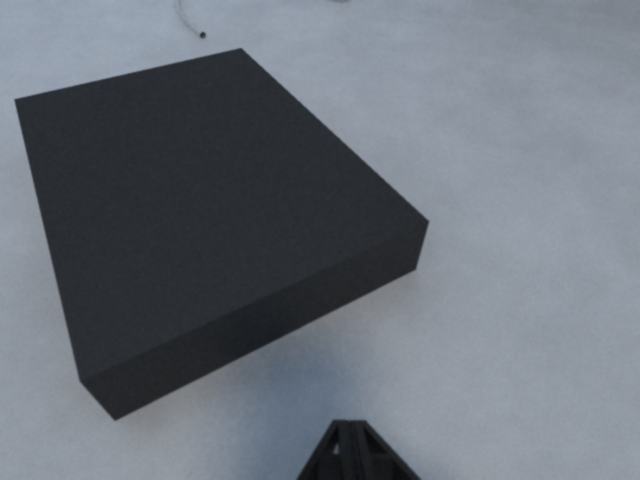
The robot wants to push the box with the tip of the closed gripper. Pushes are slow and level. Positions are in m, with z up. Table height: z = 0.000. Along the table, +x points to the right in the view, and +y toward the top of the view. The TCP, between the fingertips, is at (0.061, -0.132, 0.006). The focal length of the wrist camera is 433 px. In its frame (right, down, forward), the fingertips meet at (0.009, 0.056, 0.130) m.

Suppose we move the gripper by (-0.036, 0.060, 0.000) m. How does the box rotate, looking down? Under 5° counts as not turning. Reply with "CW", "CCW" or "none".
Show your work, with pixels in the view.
The push goes from (349, 428) to (250, 270).
In the view, it goes mostly up.
The center of mass is at (197, 177). Projected to the push's height, it's at (200, 190).
The push's line passes through the center of mass.
Pushing up, through the center of mass, slides it with almost no turn.
Answer: none
